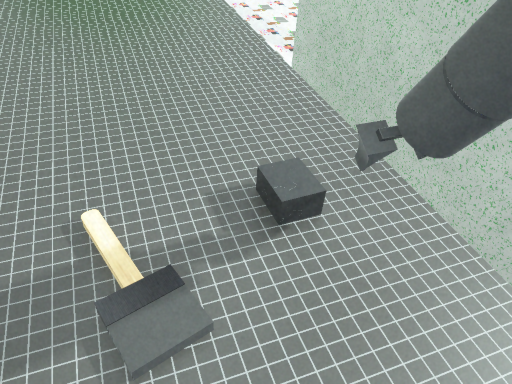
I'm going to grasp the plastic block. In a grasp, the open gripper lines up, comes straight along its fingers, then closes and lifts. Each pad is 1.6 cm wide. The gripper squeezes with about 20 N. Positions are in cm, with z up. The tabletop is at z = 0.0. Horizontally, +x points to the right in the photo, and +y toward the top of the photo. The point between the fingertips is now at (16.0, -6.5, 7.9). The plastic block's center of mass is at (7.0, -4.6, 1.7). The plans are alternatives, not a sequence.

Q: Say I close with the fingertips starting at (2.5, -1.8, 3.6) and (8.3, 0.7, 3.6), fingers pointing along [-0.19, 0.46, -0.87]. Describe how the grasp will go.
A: The fingers miss it, and close on air.

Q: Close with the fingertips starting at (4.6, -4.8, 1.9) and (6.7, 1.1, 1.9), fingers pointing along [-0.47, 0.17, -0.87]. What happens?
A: A finger hits the plastic block on the way in.

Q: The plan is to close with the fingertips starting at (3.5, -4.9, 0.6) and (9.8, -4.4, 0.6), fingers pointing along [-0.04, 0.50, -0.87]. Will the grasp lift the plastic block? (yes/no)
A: no
